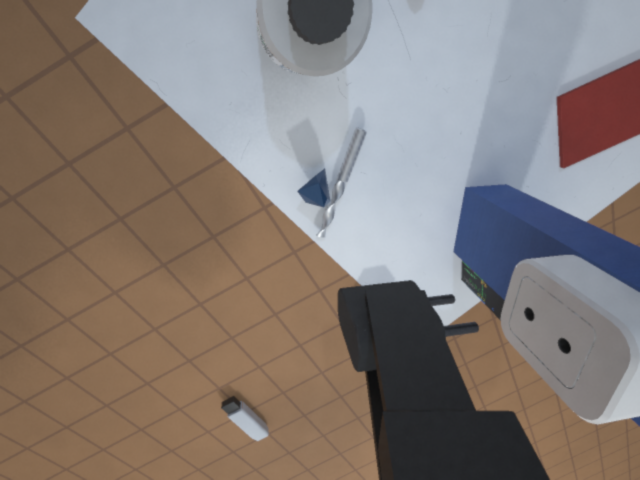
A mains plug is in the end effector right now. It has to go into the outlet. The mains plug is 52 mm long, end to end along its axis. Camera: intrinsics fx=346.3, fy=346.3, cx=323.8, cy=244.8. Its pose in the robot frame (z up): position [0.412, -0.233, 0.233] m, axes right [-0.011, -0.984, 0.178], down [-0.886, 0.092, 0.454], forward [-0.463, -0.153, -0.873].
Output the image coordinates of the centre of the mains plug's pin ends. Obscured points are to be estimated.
(464, 312)
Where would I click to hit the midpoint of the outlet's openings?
(545, 329)
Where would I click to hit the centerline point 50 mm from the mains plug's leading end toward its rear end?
(351, 326)
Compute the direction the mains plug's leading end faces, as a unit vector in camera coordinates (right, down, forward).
[0.98, -0.09, 0.15]
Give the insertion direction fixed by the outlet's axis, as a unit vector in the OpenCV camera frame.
[0.98, -0.09, 0.15]
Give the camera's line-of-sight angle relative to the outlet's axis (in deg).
51.2 degrees
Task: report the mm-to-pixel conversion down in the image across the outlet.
2.7
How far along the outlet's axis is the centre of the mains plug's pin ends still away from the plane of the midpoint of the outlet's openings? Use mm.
26 mm
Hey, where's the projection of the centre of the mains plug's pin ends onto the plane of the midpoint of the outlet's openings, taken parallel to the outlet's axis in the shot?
(518, 304)
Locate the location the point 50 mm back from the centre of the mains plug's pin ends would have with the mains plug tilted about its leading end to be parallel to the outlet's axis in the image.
(351, 326)
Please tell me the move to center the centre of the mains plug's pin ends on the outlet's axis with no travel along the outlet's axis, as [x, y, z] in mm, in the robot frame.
[0.3, 0.0, 16.4]
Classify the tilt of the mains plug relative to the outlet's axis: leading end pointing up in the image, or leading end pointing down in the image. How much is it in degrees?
0.0 degrees
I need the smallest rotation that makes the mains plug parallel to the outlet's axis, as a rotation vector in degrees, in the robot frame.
[0, 0, 0]
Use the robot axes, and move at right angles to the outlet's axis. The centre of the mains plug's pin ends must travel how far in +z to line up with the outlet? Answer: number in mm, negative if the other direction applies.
+16
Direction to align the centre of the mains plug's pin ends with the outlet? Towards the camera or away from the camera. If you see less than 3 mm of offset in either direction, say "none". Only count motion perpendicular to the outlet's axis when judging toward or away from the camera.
towards
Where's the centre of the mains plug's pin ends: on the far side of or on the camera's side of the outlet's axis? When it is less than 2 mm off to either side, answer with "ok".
far side
